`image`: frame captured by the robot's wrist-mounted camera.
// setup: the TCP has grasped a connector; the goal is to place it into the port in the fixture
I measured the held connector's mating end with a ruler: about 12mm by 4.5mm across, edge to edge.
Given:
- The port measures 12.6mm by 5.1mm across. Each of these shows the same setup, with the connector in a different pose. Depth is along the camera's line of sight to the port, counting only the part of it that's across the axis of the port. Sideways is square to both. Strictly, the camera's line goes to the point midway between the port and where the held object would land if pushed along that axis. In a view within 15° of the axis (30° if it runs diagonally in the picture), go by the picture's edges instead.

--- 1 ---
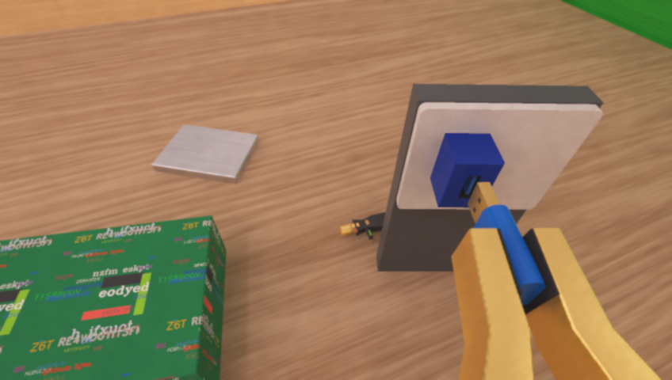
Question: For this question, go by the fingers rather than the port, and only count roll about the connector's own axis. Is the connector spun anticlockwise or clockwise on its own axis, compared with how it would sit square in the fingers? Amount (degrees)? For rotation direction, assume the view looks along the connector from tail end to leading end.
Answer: 0°
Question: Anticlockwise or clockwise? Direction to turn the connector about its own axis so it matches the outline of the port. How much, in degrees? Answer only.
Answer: clockwise, 1°
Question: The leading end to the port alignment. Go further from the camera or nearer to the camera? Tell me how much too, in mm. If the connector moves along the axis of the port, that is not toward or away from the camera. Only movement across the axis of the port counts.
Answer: further, 1 mm
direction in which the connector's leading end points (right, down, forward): [-0.04, -0.75, 0.67]
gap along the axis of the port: 5 mm

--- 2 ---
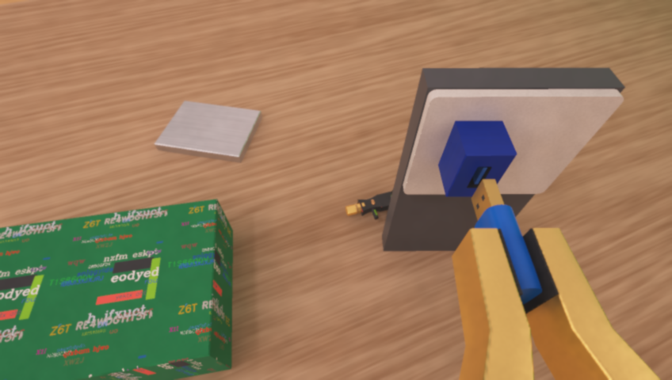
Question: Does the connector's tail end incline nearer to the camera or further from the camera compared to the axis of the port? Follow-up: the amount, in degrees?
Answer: 0°
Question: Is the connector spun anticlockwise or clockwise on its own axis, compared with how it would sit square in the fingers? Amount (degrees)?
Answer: 0°
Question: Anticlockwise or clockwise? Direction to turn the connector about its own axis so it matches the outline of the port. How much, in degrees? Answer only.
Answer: 0°
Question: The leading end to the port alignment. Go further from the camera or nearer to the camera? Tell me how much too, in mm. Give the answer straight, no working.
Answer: 0 mm
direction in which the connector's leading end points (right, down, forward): [-0.01, -0.81, 0.59]
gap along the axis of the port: 5 mm
